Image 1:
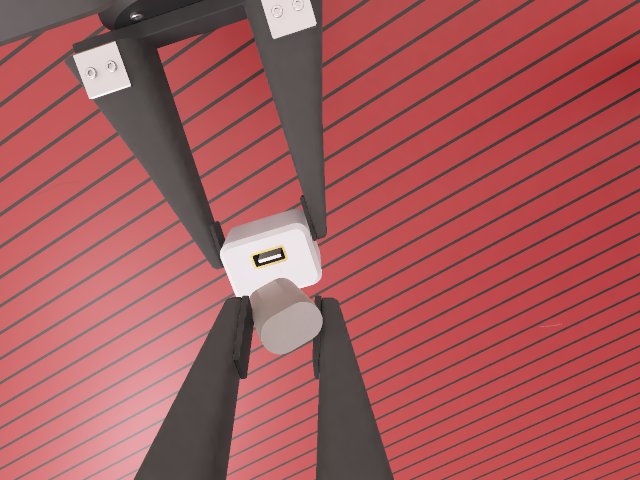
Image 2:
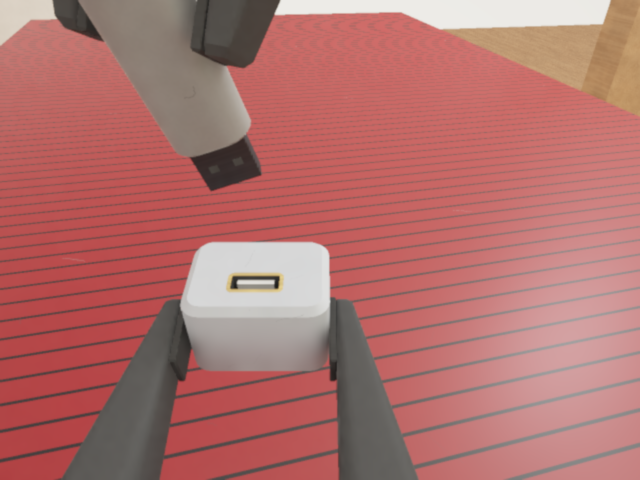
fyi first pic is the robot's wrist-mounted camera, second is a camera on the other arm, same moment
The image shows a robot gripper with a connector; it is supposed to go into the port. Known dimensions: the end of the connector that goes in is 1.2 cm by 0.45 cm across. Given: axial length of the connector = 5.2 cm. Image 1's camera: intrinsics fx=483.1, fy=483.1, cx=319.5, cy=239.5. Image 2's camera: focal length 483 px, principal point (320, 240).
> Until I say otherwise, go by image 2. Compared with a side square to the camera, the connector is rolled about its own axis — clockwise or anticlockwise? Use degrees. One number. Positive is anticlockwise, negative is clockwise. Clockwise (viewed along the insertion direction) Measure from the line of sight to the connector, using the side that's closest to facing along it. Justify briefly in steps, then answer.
Across its tip, its midline runs from (210, 185) to (261, 169)
Square to the camera, that would run from (211, 190) to (260, 164)
So it's rolled about 15° clockwise
So: -15
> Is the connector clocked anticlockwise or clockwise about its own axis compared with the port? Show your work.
Across its tip, its midline runs from (210, 185) to (261, 169)
Matched to the port, that would run from (210, 182) to (261, 172)
So it's rolled about 9° anticlockwise
So: anticlockwise
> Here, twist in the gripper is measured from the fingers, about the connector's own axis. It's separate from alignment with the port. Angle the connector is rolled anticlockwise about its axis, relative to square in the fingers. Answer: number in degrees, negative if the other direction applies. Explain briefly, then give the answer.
Across its tip, its midline runs from (210, 185) to (261, 169)
Square in the fingers, that would run from (212, 176) to (259, 178)
So it's rolled about 27° anticlockwise
So: 27
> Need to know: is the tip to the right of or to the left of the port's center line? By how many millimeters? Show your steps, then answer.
Tip at (235, 177), port at (255, 282)
Gap along the axis ≈ 31.5 mm
Pushed straight in, it lands at (249, 278)
Its miss has a component of 5.4 px to the left
Scale that way ≈ 3.87 px/mm
Offset = 5.4 / 3.87 = 1.4 mm
So: 1.4 mm left
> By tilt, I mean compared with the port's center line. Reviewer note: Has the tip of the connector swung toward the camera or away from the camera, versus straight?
The tip has swung 8° away from the camera.
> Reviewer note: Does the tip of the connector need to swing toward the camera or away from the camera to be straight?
The tip needs to swing 8° toward the camera.
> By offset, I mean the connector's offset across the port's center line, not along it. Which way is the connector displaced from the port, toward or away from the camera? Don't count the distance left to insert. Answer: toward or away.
away
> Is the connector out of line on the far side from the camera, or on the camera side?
On the far side from the camera, 1.6 mm.
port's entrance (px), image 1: (268, 257)
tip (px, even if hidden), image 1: (268, 291)
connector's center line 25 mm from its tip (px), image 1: (277, 306)
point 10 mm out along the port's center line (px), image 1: (267, 266)
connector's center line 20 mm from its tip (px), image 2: (195, 103)
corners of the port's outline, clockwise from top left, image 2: (232, 275), (280, 275), (278, 289), (229, 289)
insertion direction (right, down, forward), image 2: [0.00, 0.76, 0.65]
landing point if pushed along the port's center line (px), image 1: (273, 258)
